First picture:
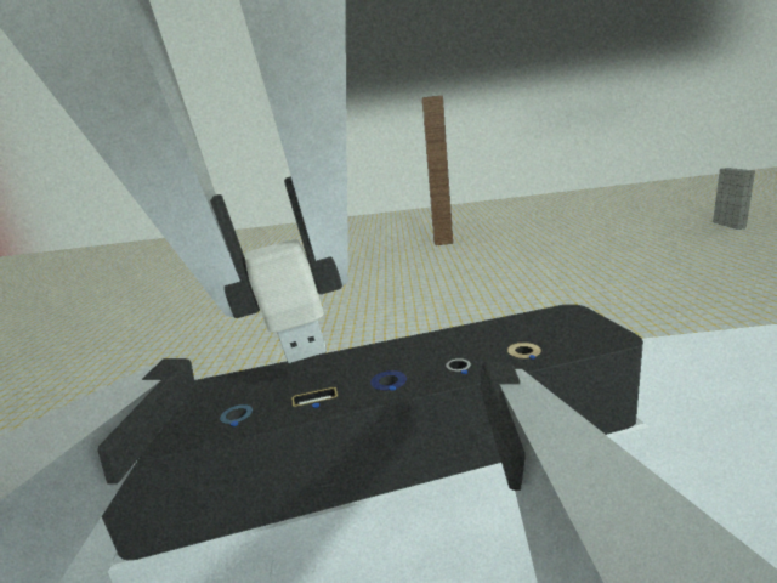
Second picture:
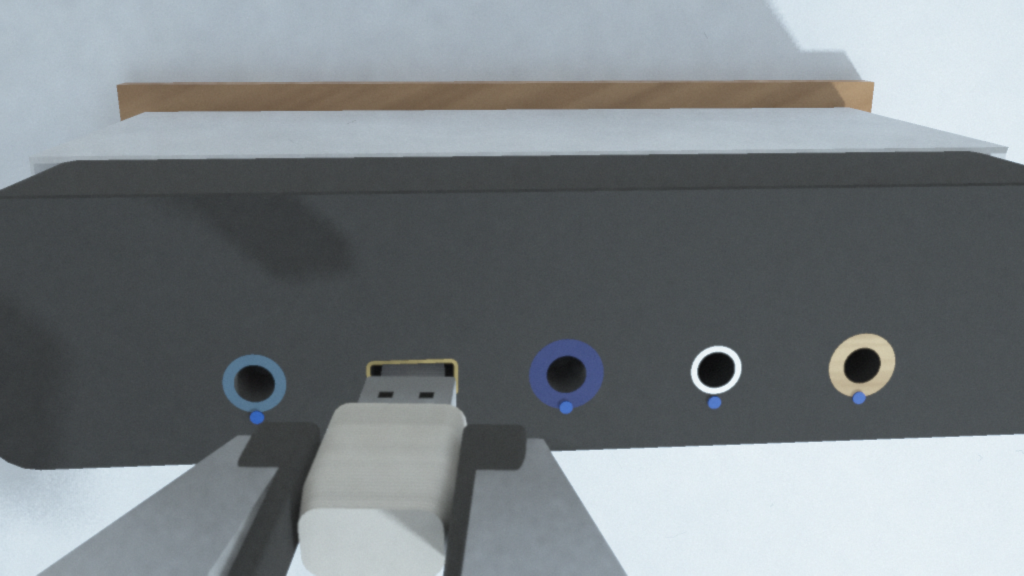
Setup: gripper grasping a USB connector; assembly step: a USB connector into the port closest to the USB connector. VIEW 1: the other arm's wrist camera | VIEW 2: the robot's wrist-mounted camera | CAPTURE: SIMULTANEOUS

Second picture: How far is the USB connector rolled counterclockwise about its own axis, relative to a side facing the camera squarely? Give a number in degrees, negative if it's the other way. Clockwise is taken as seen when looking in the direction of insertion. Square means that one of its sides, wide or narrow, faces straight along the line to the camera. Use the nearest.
+15
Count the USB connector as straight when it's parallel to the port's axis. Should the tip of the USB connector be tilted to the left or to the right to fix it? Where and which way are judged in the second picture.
The tip should be tilted to the left.
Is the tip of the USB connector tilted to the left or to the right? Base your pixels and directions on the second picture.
The tip is tilted to the right.
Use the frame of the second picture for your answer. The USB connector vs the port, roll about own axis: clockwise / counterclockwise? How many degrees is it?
0°
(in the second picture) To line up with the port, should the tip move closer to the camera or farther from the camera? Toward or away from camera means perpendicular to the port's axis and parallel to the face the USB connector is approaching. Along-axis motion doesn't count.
farther
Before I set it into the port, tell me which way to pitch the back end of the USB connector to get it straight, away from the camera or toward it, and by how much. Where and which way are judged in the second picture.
Toward the camera by 4°
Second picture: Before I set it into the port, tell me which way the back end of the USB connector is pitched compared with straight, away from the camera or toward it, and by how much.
Away from the camera by 4°
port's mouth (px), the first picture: x=314, y=396
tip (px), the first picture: x=307, y=354
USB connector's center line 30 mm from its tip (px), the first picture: x=277, y=263
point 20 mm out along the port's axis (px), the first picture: x=302, y=337
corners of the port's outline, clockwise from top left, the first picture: x=293, y=396, x=334, y=388, x=335, y=396, x=294, y=405
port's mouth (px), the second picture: x=412, y=378
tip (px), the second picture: x=412, y=390
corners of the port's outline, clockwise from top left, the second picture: x=369, y=364, x=454, y=362, x=454, y=393, x=371, y=395
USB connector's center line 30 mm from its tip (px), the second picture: x=378, y=519
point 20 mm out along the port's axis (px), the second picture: x=410, y=438
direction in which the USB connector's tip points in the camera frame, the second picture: [0.02, -0.35, 0.94]
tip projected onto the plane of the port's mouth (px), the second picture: x=413, y=356
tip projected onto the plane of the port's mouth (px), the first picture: x=314, y=390
